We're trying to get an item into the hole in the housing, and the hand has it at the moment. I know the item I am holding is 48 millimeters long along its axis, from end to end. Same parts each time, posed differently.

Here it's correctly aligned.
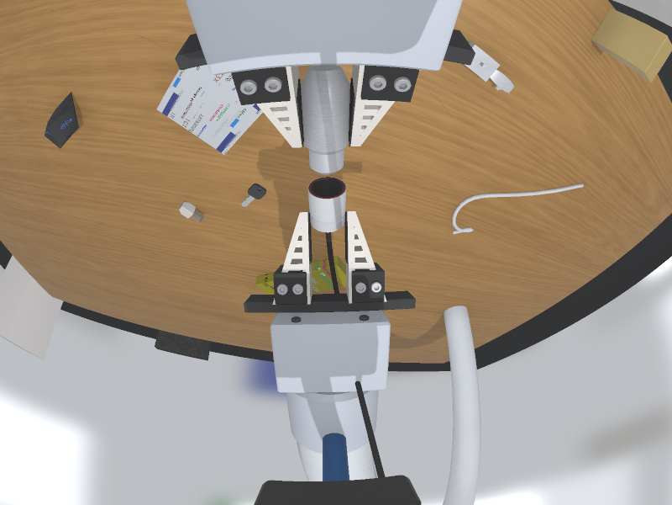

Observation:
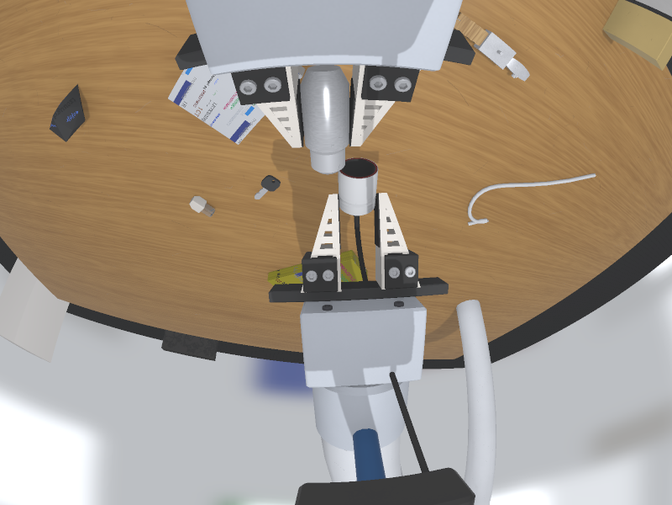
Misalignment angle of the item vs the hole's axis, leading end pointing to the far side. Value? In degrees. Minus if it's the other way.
1
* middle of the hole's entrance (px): (358, 167)
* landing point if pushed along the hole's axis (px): (328, 168)

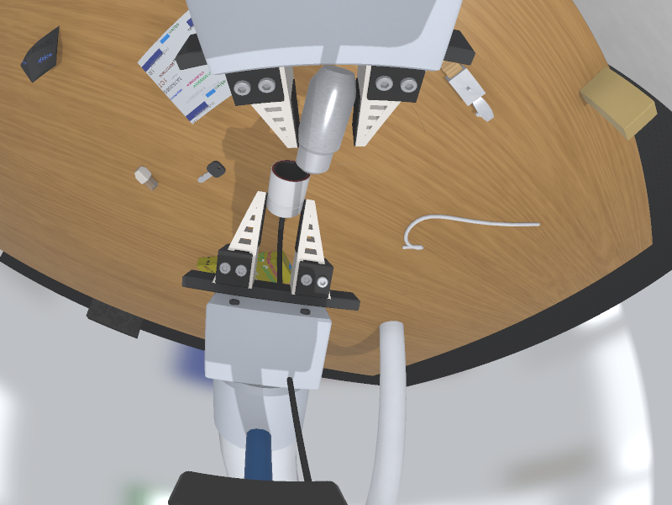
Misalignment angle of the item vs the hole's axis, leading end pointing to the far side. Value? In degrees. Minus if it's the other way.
0
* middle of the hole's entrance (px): (291, 170)
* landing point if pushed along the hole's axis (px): (309, 174)

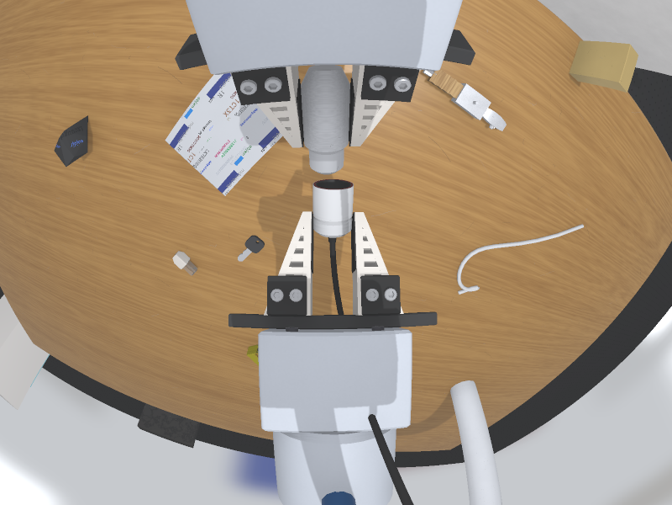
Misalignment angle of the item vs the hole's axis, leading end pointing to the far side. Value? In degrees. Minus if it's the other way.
20
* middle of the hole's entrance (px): (333, 184)
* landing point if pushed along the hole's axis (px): (326, 181)

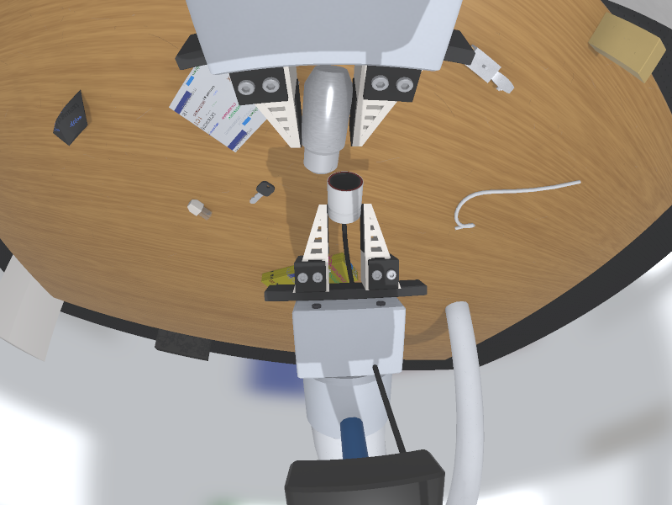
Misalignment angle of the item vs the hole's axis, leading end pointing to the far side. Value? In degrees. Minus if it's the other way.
2
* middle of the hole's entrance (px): (345, 180)
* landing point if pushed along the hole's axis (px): (321, 191)

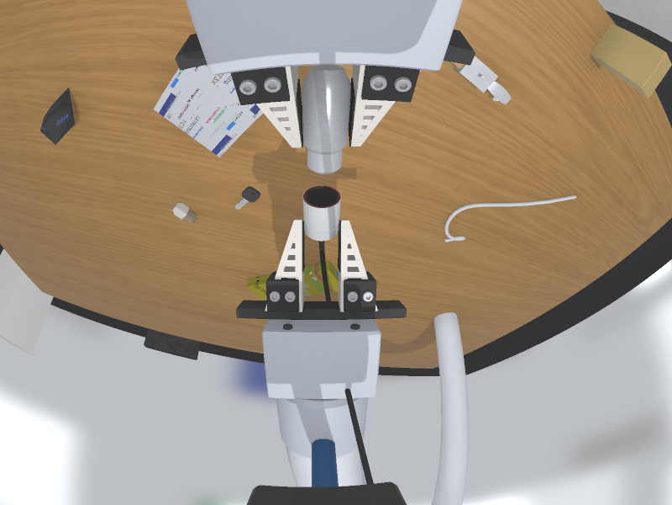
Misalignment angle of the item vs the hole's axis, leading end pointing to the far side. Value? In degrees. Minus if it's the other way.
0
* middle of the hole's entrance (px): (321, 196)
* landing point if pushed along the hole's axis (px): (323, 193)

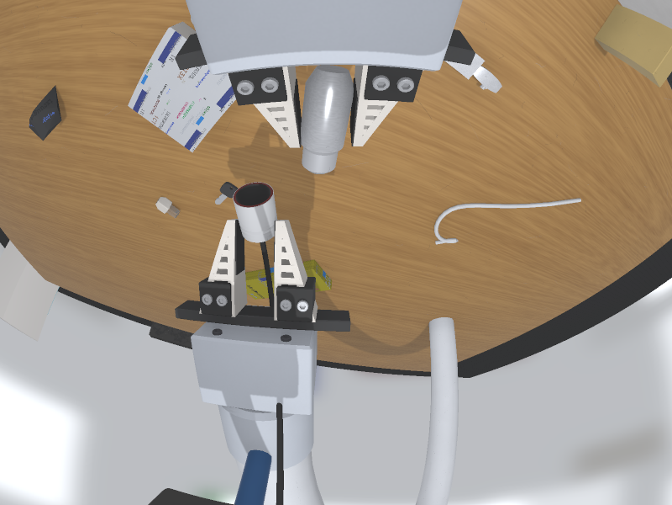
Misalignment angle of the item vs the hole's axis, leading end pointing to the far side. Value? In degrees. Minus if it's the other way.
2
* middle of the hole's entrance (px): (253, 194)
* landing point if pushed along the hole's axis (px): (318, 176)

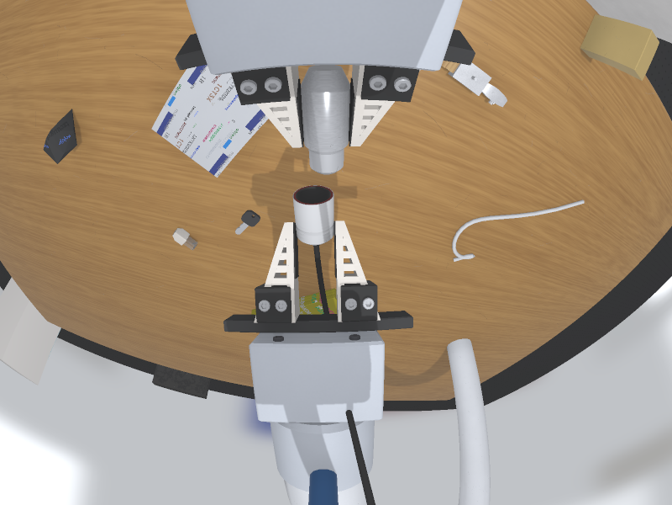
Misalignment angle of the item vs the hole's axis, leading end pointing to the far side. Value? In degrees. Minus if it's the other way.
8
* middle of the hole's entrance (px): (313, 194)
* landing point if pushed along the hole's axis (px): (327, 186)
